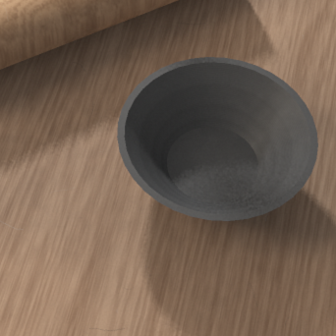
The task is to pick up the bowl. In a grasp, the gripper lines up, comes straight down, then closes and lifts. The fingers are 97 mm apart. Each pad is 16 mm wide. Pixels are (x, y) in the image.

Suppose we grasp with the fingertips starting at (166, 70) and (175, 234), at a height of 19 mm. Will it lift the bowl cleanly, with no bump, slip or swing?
Yes.
